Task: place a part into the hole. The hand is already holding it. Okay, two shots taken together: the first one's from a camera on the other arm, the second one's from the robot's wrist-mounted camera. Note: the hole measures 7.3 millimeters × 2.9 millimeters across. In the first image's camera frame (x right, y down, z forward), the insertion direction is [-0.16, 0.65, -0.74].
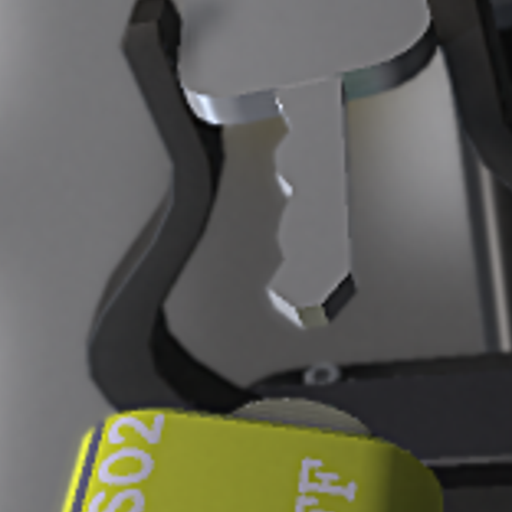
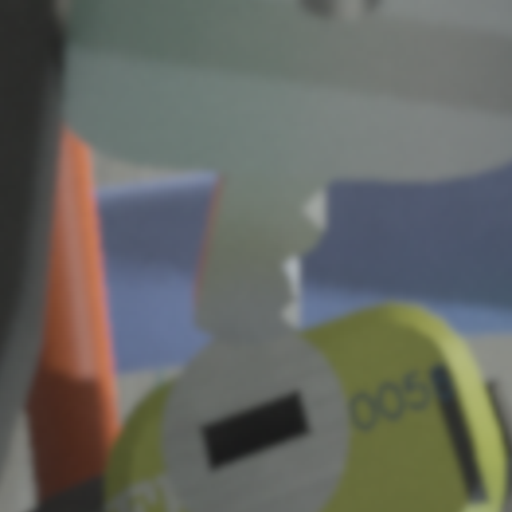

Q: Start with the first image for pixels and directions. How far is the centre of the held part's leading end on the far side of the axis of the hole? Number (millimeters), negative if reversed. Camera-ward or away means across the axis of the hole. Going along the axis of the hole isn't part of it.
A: -4
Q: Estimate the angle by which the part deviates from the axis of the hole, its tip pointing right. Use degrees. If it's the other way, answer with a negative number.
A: 7
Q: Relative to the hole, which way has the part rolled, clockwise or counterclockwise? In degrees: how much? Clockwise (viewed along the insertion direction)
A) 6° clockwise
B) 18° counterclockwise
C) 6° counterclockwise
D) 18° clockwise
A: D
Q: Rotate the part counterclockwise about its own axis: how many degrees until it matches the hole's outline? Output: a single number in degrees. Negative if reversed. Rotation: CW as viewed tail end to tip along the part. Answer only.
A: 18
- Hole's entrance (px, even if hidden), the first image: (298, 455)
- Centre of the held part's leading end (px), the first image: (312, 317)
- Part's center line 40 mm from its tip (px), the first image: (306, 20)
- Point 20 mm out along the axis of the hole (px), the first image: (325, 267)
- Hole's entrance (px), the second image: (255, 430)
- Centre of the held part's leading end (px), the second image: (242, 323)
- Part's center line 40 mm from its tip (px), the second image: (317, 43)
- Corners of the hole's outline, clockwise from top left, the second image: (199, 426), (299, 388), (312, 433), (210, 472)
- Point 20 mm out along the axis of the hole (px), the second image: (249, 340)
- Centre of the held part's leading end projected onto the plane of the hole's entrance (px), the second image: (245, 372)
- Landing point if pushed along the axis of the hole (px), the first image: (296, 424)
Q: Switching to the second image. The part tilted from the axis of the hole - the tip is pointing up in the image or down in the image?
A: Down
